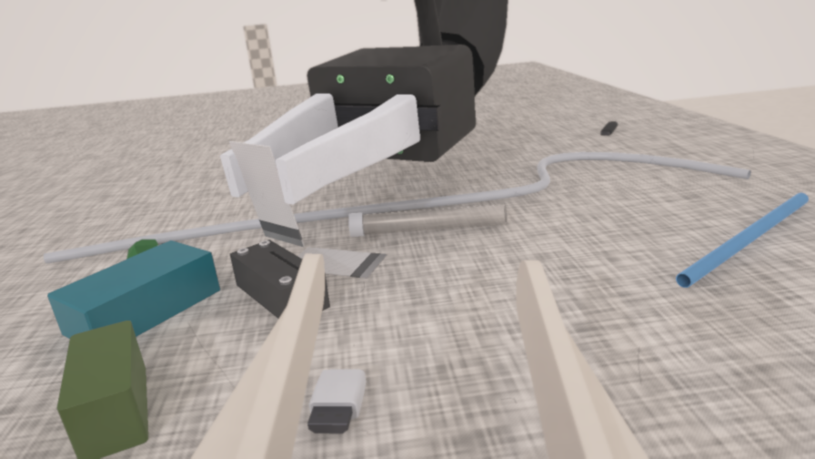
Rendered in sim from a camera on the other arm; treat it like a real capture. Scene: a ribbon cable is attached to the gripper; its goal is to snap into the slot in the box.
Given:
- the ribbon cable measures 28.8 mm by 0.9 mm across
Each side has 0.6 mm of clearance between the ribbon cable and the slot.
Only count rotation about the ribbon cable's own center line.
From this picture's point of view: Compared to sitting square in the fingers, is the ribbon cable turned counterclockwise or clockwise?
Clockwise
